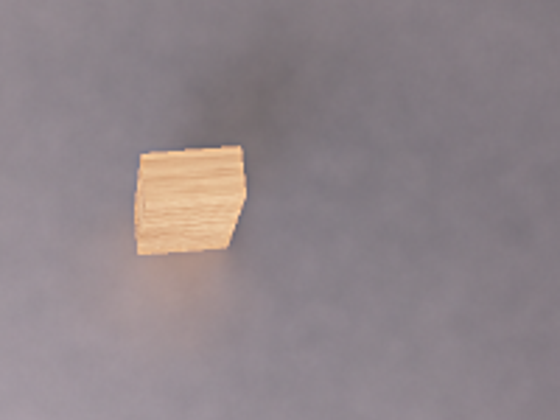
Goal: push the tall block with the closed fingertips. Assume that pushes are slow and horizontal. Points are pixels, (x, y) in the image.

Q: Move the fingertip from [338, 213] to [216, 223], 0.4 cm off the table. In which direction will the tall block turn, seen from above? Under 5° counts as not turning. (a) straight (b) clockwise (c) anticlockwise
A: a
